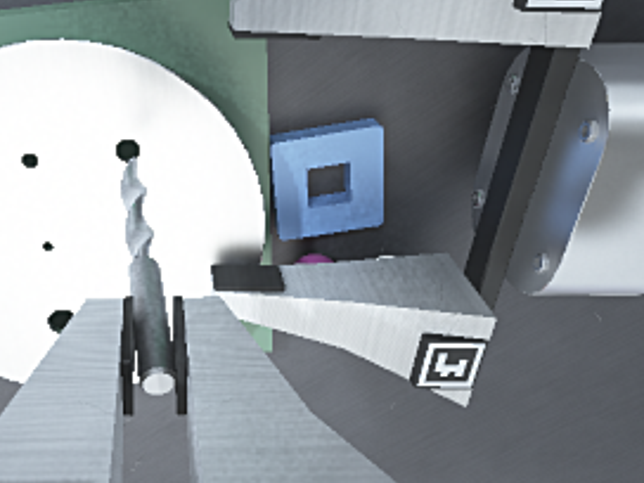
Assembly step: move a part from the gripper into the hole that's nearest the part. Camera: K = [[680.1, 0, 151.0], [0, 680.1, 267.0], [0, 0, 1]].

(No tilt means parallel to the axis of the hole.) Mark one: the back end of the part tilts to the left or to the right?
right

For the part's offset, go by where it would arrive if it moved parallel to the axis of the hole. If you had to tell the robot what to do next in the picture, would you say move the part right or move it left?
I'd say move it left.

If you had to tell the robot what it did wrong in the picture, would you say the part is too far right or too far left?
I'd say it's too far right.

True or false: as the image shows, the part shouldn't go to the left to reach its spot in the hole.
False

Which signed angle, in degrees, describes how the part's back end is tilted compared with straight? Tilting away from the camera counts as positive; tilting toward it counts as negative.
+9°
